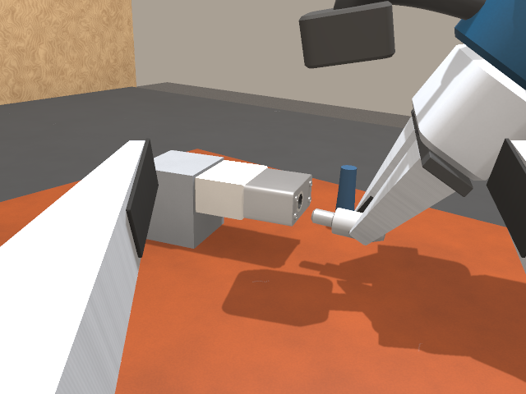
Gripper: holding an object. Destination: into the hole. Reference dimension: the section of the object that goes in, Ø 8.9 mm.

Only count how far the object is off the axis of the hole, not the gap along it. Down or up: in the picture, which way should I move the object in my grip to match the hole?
up
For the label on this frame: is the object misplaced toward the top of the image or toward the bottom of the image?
Bottom
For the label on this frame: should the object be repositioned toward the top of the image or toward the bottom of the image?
Top
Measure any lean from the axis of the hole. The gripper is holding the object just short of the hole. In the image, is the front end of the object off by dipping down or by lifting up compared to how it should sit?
up
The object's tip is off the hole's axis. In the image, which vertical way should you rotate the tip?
Down
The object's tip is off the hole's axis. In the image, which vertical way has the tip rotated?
Up
